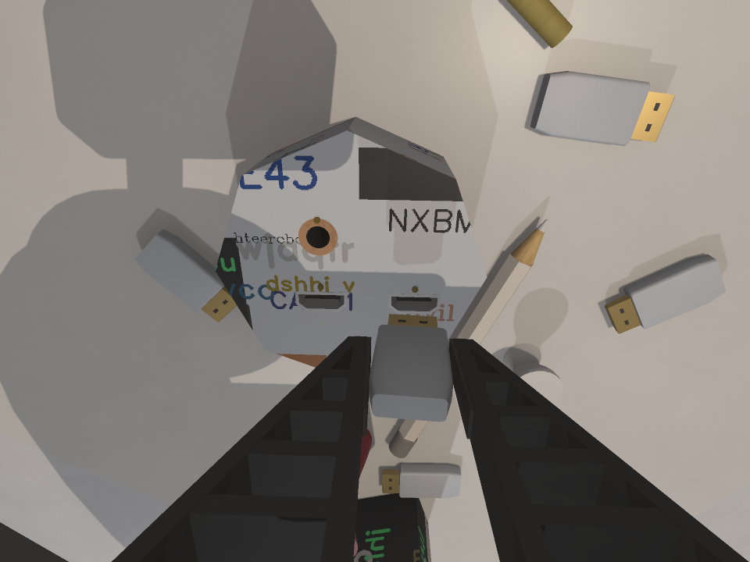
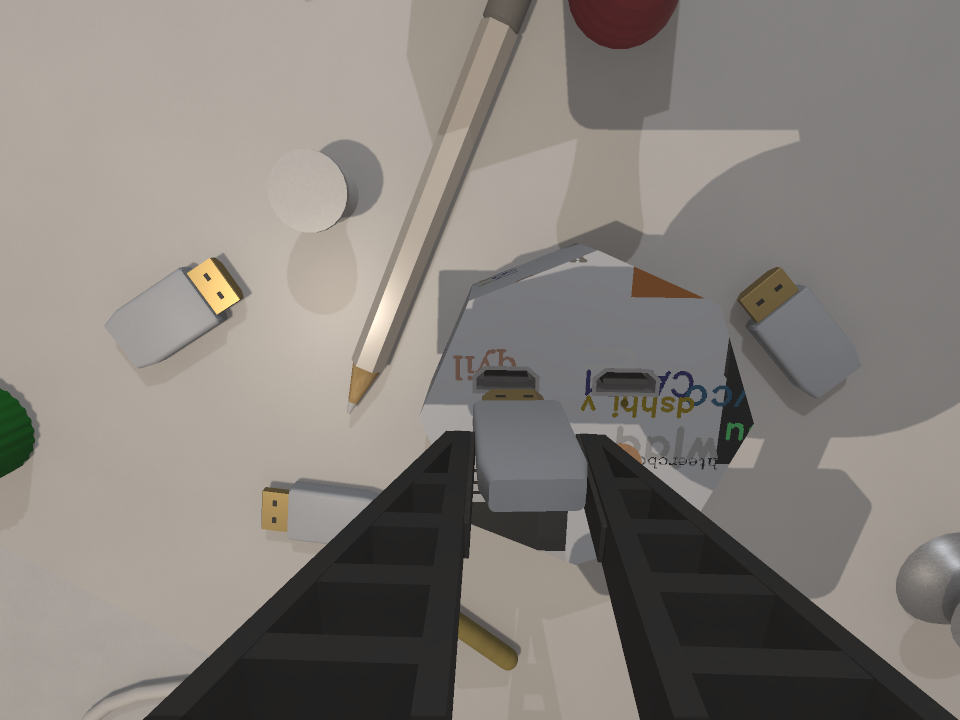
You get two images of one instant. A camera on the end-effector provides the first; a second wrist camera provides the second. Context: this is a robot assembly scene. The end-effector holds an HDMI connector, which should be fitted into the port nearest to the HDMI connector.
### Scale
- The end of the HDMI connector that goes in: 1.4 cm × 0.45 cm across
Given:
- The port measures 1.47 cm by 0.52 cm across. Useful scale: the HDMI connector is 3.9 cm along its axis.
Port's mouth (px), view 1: (414, 304)
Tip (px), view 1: (412, 321)
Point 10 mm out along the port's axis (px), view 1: (415, 320)
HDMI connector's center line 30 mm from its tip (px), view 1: (410, 381)
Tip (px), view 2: (512, 397)
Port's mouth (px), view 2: (506, 380)
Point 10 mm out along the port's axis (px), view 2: (507, 392)
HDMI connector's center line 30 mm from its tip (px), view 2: (529, 465)
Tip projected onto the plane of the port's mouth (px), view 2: (510, 382)
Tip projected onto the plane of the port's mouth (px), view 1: (410, 302)
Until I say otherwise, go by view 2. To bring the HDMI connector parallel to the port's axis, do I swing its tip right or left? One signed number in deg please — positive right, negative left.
+3.1
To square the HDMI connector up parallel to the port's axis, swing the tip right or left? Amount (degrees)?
Right, 3.1°
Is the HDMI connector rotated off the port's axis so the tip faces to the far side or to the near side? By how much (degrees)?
Near side, 5.2°
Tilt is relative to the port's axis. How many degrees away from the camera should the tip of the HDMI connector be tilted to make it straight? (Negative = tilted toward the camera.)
5.2°
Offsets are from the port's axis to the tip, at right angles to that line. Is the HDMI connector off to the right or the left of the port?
It's off to the right.
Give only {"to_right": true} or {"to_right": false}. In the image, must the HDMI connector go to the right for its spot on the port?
{"to_right": false}
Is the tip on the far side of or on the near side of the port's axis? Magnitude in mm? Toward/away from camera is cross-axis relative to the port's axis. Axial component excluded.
Far side, 0.8 mm
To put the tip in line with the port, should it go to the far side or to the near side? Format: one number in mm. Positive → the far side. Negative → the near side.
-0.8
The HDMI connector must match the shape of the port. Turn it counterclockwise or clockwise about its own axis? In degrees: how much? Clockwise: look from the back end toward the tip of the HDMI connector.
0.0°
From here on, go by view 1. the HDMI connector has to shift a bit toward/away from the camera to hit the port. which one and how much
away, 0.8 mm
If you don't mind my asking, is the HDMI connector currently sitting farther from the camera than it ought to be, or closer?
closer
